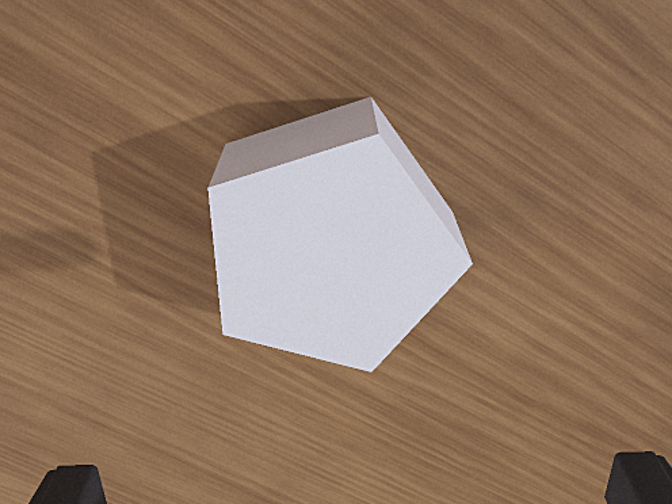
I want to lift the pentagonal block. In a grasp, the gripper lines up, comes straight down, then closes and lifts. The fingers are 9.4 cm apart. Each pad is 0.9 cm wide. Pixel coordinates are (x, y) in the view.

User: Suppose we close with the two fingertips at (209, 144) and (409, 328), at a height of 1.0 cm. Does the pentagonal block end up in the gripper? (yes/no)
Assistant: yes
